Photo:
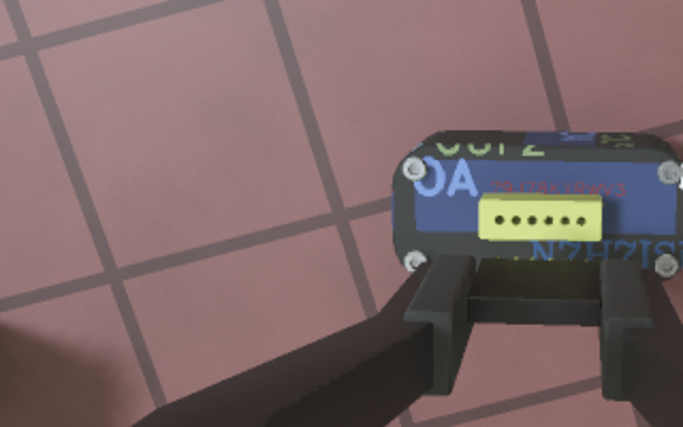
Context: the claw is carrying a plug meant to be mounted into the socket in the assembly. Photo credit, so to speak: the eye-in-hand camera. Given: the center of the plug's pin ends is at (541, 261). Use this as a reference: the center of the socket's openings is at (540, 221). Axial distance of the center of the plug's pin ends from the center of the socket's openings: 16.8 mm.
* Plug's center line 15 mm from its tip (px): (538, 285)
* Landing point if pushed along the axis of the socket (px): (545, 238)
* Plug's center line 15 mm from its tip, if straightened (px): (538, 285)
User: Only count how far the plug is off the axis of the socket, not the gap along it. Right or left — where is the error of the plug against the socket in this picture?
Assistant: Right
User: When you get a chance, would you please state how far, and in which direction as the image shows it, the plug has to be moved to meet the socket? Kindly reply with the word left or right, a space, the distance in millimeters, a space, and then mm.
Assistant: left 1.5 mm
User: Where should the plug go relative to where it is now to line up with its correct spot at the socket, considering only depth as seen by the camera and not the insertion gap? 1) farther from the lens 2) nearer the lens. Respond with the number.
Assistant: 2
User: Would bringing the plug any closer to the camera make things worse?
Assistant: No
